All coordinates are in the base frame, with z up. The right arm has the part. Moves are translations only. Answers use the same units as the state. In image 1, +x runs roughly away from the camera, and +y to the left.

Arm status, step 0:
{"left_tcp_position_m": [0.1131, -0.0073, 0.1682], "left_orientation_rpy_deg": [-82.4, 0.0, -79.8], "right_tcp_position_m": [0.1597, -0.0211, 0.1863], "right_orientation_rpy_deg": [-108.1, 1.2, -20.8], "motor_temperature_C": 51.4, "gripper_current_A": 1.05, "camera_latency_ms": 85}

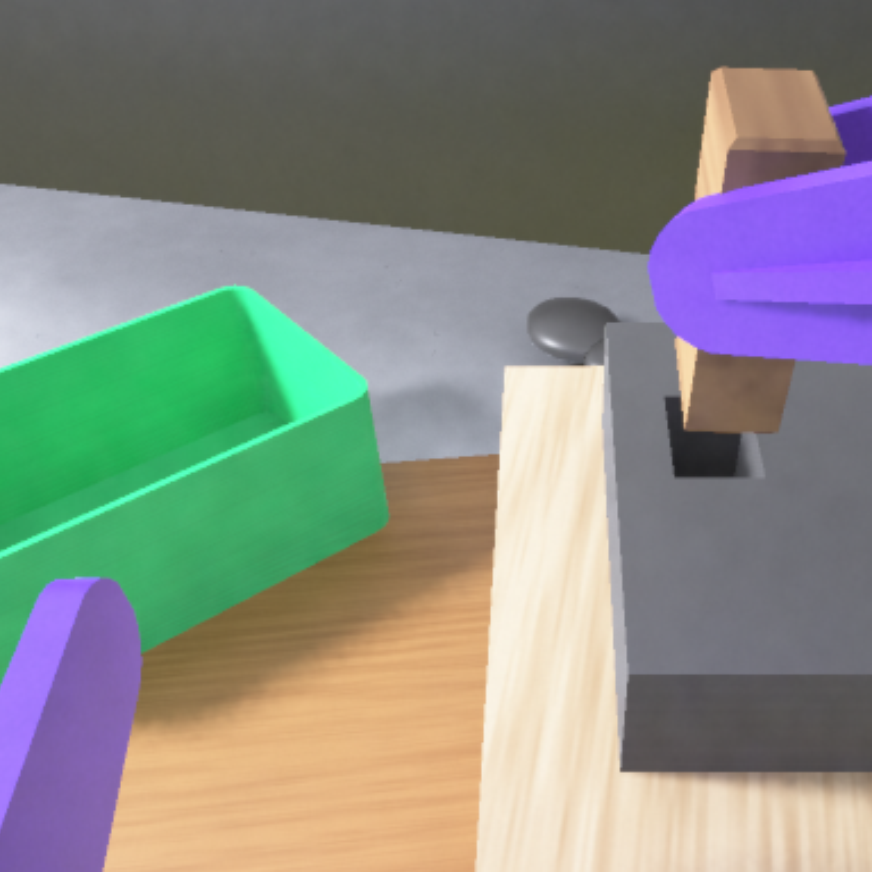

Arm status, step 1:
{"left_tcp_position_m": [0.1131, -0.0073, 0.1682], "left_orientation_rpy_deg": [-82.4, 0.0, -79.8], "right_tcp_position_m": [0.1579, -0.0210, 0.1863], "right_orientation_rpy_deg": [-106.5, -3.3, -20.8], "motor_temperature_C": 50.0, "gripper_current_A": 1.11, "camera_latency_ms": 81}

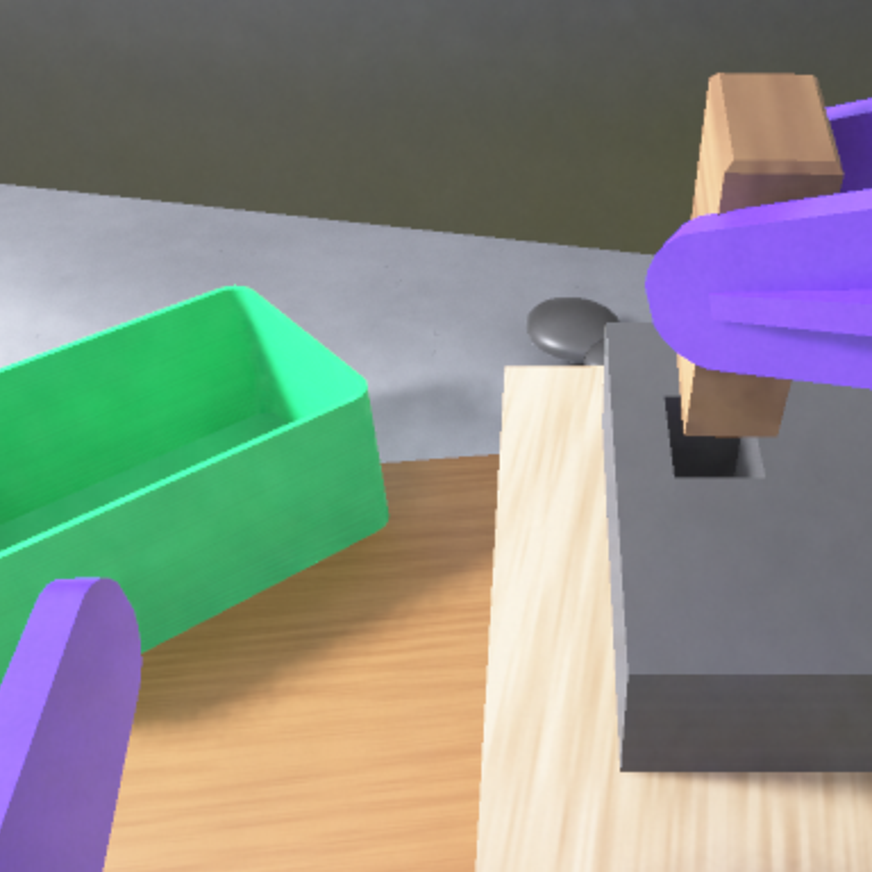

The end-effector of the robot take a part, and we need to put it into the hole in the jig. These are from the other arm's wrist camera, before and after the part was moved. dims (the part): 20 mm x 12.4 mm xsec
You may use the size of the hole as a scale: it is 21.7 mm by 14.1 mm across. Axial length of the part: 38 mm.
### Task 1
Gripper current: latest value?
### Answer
1.11 A
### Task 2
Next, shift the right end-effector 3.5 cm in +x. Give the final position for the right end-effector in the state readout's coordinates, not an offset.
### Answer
[0.1929, -0.0210, 0.1863]
